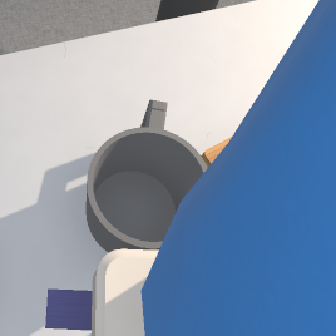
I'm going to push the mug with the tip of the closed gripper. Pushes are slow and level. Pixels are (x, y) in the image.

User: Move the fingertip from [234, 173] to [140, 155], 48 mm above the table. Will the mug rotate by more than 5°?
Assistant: Yes.
